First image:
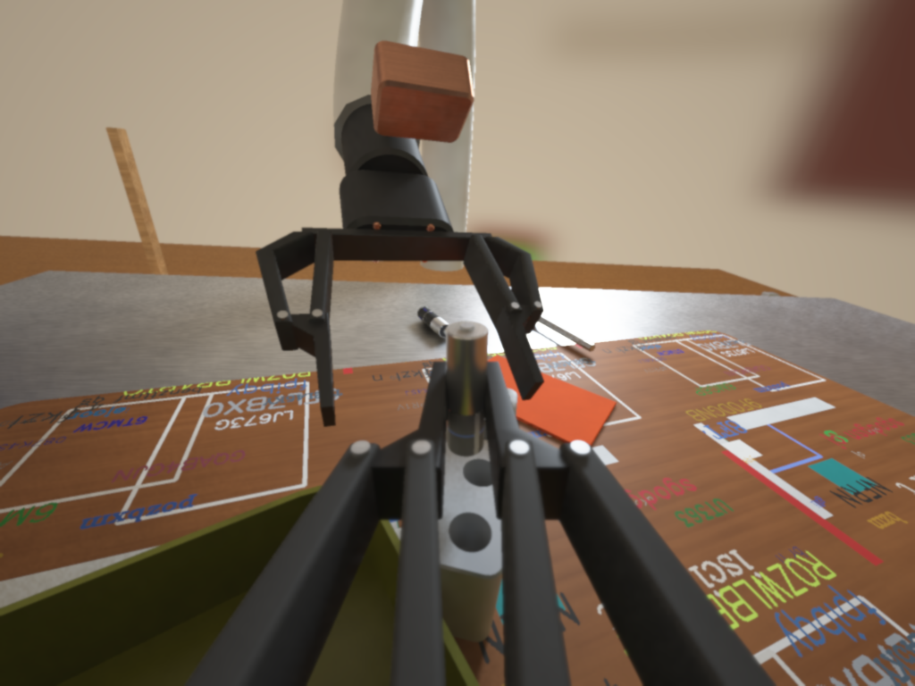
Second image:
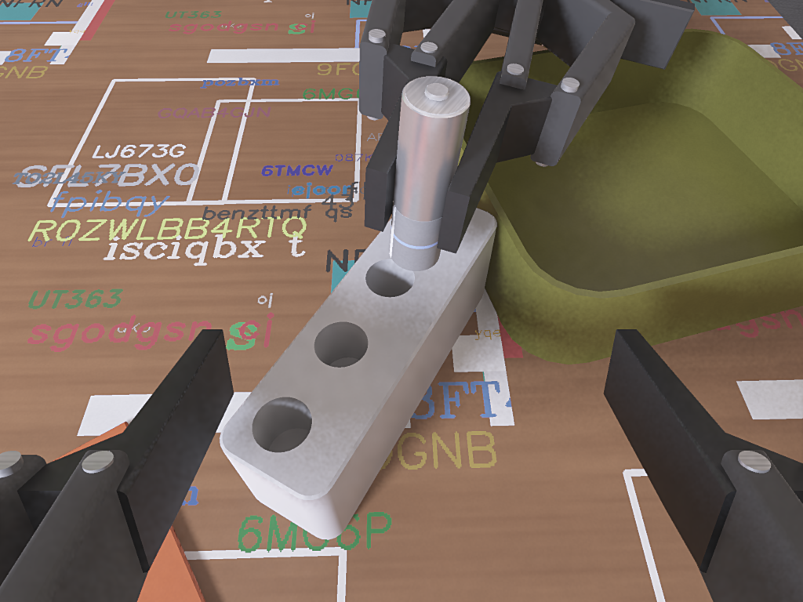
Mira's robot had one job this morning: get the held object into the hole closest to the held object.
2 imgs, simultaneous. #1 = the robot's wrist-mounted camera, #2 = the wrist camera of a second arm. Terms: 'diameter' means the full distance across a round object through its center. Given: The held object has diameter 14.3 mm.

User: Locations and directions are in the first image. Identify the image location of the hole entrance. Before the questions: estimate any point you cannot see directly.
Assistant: (480, 472)
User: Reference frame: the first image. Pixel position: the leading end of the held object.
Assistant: (465, 444)
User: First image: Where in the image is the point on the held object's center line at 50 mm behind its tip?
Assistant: (467, 328)
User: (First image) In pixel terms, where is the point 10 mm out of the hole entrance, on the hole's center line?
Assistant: (483, 454)
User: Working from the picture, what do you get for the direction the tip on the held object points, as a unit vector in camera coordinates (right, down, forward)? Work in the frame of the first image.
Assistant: [0.00, 0.89, 0.45]
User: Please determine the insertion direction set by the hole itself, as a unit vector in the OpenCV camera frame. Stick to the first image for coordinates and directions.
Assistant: [-0.08, 0.89, 0.45]
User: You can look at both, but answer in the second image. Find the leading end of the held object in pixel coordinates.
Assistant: (414, 252)
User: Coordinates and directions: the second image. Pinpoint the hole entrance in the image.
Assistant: (390, 277)
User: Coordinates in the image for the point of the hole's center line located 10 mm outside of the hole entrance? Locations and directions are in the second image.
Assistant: (389, 255)
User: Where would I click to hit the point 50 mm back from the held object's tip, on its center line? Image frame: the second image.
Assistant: (436, 94)
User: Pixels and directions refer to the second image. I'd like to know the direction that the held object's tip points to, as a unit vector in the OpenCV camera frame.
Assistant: [-0.08, 0.58, 0.81]
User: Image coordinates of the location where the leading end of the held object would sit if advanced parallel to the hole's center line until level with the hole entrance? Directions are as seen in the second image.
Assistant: (413, 284)
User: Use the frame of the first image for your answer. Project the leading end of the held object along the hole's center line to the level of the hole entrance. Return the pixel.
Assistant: (462, 470)
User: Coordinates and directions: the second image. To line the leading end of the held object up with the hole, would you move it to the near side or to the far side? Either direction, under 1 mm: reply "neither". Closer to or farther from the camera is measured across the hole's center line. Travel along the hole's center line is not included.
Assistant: Far side
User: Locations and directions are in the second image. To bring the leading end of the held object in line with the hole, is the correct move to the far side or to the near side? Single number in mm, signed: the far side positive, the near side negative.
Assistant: 3
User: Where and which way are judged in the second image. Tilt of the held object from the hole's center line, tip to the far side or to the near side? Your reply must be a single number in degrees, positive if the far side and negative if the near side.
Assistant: 1.2
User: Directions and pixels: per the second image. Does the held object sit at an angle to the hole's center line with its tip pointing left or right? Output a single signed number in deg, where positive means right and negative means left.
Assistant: -4.2
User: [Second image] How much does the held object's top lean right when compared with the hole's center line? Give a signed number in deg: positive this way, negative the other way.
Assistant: 4.2
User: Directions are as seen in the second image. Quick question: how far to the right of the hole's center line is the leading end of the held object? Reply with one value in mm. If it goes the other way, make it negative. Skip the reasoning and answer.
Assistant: 7
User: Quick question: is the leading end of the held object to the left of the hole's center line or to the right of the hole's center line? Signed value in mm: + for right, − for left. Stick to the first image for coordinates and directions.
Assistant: -7
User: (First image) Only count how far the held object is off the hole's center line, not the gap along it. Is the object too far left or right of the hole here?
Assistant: left
